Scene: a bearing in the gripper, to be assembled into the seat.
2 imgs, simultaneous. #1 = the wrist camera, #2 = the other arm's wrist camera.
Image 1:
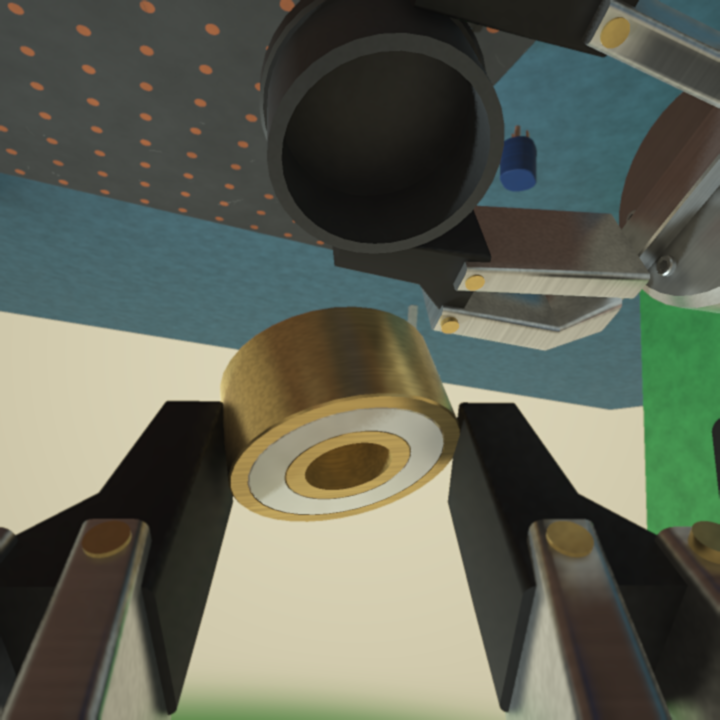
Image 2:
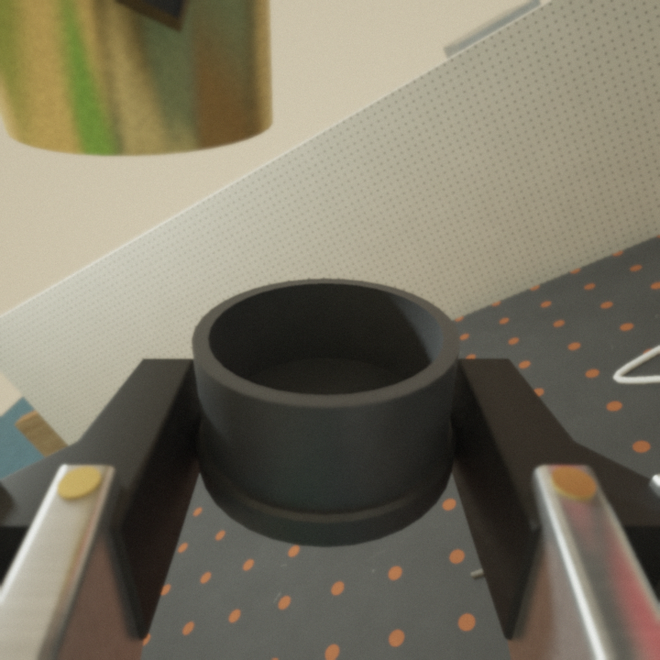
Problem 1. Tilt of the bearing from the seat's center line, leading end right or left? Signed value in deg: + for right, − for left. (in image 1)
-8
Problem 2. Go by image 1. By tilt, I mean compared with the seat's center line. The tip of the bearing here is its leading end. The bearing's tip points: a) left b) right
a
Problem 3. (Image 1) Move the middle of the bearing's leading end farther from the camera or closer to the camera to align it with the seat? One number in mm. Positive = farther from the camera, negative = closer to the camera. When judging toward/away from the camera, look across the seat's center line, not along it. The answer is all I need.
-21.4
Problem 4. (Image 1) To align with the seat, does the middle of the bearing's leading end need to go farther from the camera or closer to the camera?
Closer
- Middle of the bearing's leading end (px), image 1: (327, 382)
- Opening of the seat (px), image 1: (386, 160)
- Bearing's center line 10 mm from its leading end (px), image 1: (339, 431)
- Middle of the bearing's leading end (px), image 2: (147, 118)
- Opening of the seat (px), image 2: (325, 328)
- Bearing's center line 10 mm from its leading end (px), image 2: (135, 39)
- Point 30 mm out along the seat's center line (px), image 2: (325, 128)
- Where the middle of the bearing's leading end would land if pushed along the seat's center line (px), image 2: (176, 309)
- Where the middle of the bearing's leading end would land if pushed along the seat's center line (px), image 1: (318, 265)
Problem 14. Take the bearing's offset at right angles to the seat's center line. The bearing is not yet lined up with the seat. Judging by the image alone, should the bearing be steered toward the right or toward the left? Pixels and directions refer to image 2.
Toward the right
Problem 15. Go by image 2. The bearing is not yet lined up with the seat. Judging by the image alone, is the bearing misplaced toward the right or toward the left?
Toward the left
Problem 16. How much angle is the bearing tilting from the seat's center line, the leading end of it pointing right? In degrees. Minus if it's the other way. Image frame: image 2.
-1
